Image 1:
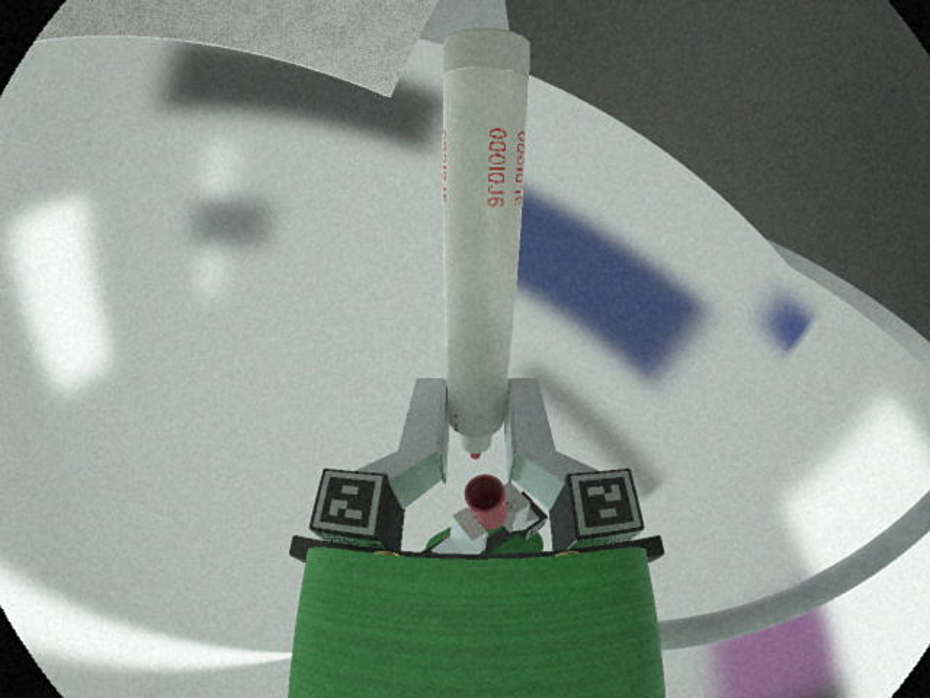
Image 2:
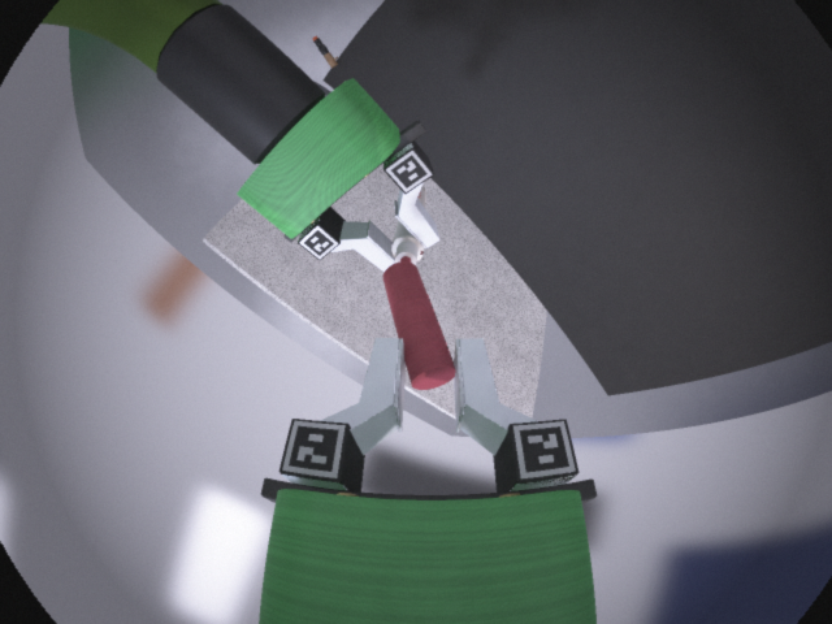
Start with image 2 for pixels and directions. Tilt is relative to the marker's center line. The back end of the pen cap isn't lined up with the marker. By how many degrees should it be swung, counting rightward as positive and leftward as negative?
-18.3°

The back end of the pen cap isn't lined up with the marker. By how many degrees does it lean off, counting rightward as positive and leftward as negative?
+18.3°

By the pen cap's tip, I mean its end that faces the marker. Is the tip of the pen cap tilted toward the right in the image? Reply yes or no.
no

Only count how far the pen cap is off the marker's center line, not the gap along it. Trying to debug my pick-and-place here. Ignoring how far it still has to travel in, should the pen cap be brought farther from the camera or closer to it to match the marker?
Farther

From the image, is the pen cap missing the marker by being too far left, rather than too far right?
Yes

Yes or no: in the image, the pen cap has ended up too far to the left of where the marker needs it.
Yes

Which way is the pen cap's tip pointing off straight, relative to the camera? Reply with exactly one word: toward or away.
toward

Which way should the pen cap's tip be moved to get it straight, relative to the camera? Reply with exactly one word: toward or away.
away

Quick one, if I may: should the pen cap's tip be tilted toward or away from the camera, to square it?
Away
